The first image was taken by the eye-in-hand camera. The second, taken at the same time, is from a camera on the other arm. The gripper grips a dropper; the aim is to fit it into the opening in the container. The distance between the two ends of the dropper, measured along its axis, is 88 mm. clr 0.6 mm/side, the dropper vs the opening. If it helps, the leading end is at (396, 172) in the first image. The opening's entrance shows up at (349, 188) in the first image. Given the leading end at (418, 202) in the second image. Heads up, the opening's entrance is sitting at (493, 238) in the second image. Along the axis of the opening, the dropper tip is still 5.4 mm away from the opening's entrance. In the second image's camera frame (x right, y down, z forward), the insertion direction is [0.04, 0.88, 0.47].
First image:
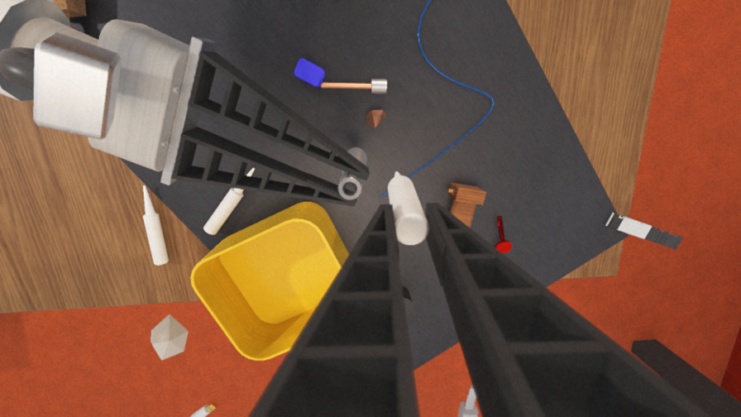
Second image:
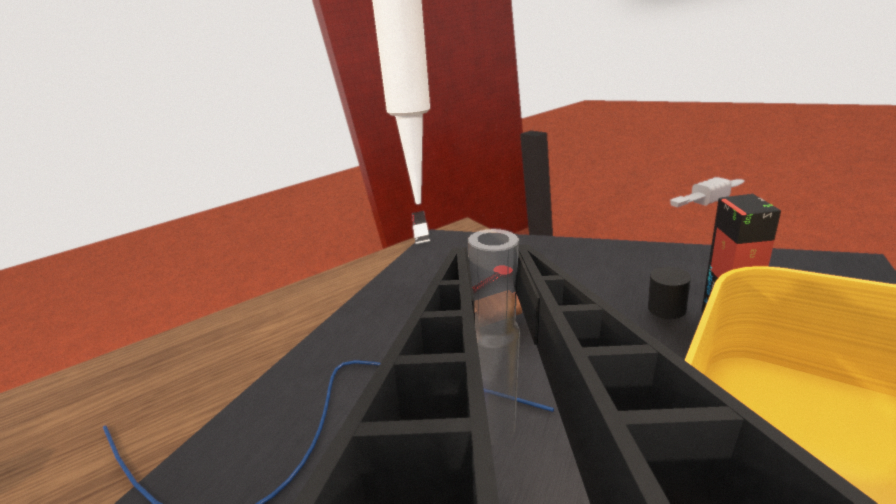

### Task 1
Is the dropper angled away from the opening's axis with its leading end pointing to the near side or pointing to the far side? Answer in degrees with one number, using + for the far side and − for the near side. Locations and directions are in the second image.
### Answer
0
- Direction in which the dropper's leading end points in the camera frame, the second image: [0.06, 0.88, 0.47]
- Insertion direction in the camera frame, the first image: [0.00, -0.40, 0.92]
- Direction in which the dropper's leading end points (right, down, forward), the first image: [0.00, -0.38, 0.92]
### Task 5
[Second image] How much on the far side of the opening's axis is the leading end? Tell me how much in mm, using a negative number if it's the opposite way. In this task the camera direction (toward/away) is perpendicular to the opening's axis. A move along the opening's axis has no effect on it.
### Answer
23
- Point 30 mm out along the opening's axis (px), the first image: (346, 205)
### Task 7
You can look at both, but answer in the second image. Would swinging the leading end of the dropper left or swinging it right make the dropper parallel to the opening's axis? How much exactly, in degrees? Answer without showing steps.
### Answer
Left, 1°
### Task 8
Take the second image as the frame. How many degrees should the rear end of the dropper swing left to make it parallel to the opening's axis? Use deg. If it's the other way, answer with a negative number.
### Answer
-1
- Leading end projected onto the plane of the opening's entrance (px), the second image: (419, 216)
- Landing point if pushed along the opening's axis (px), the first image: (396, 170)
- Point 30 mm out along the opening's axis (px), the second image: (494, 144)
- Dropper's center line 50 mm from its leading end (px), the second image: (402, 49)
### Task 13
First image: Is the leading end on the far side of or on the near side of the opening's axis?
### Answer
Near side
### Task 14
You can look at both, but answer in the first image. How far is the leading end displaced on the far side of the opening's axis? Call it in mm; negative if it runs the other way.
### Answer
-13
